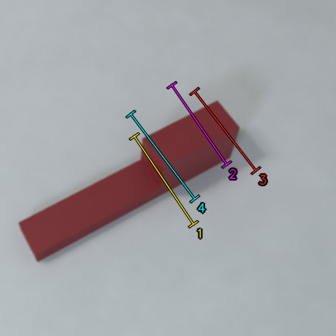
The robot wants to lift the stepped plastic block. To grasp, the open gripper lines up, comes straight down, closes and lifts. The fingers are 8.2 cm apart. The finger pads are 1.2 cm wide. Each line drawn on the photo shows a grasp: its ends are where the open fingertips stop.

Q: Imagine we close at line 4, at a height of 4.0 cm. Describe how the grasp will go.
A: It's held firmly, and lifts cleanly.
